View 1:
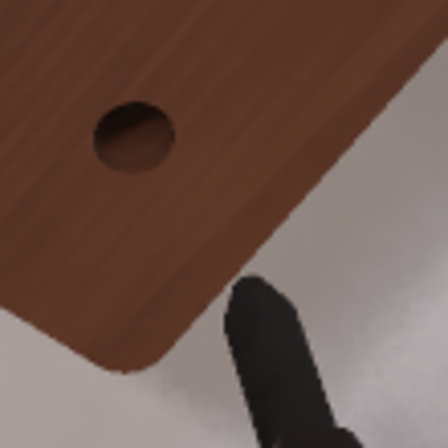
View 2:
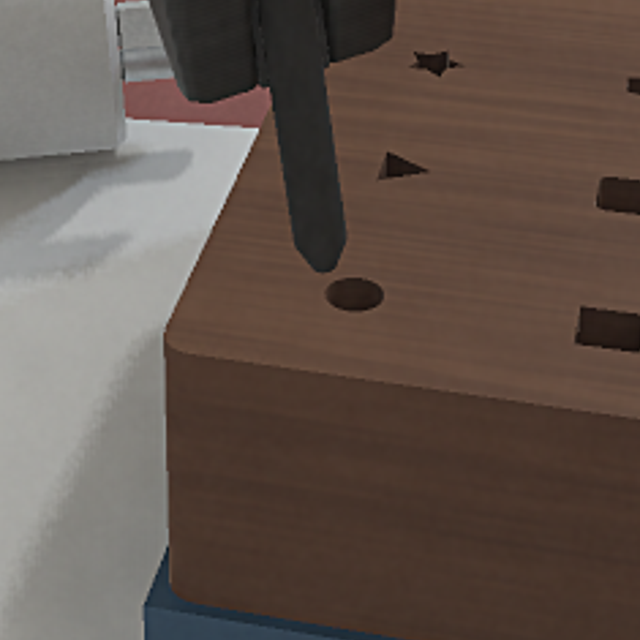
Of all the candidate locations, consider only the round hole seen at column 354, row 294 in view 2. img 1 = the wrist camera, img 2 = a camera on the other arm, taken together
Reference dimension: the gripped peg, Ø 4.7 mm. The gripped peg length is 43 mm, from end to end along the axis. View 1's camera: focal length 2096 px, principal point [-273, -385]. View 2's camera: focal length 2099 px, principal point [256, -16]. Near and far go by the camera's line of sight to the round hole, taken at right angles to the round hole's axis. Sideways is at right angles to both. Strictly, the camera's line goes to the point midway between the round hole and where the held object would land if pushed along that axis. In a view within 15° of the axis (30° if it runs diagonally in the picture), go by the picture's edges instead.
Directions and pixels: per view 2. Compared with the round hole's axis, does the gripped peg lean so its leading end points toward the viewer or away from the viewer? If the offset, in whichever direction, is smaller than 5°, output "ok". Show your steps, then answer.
If it were straight, the gripped peg would be seen about 56° from end-on
It's seen about 53° from end-on
Its back end leans 56 - 53 = 3° toward the viewer, so its leading end points away from the viewer
So: ok
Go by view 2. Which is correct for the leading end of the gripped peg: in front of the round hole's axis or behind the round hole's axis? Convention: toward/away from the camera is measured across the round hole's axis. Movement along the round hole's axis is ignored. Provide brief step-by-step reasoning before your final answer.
View 2: leading end at [324, 265], round hole at [354, 294]
View 1: leading end at [249, 288], round hole at [133, 138]
Let g be the gap along the axis, d the offset away from view 2's camera, and s the offset to the right in view 2
s ≈ -2.8 mm
In view 2 it looks 2.4 mm out along the axis: 0.82 g + 0.57 d = 2.4
In view 1 it looks 11.0 mm out along the axis: 0.54 g - 0.59 d - 0.6 s = 11.0
Solving: g = 8.5 mm, d = -8.0 mm
So: In front
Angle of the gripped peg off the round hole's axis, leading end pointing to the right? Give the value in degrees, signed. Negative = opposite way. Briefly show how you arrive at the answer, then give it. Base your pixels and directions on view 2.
Leading end at [324, 265]
20 mm back along its center line: [295, 72]
If it were straight, that would be at [327, 63]
The difference has a component of 31.7 px to the left
At about 12.06 px/mm, that's 31.7 / 12.06 = 2.6 mm
Its back end leans asin(2.6 / 20) = 7° that way, so its leading end points to the right
So: +7
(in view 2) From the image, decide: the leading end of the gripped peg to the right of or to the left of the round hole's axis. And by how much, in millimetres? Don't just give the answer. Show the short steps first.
Leading end at [324, 265], round hole at [354, 294]
Gap along the axis ≈ 8.5 mm
Pushed straight in, it lands at [323, 344]
Its miss has a component of 30.4 px to the left
Scale that way ≈ 11.02 px/mm
Offset = 30.4 / 11.02 = 2.8 mm
So: Left, 2.8 mm
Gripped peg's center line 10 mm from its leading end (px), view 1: [289, 409]
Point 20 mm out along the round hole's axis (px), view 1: [199, 322]
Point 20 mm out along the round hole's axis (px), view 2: [359, 106]
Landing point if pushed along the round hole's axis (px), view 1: [219, 213]
